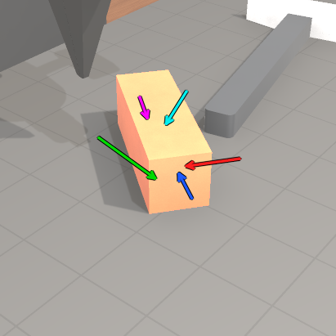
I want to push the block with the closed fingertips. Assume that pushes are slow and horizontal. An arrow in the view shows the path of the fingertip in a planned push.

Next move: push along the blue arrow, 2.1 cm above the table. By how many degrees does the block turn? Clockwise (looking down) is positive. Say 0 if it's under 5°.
0
